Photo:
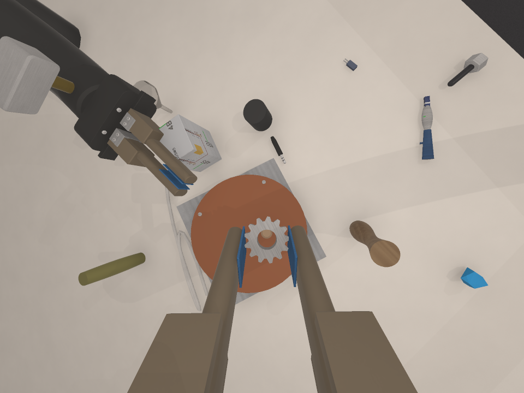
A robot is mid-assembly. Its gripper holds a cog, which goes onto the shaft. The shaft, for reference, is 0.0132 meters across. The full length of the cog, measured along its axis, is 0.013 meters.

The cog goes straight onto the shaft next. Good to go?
Yes. It's lined up and straight, so push it straight on.
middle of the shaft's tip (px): (266, 232)
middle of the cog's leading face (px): (266, 238)
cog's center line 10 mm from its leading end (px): (266, 239)
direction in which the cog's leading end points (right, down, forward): [0.02, 0.12, 0.99]
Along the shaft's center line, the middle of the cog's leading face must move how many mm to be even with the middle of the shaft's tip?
Unclear from nearly end-on: about 63 to 87 mm. A side view would settle it.
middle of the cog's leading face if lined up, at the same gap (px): (266, 238)
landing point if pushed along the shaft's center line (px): (266, 232)
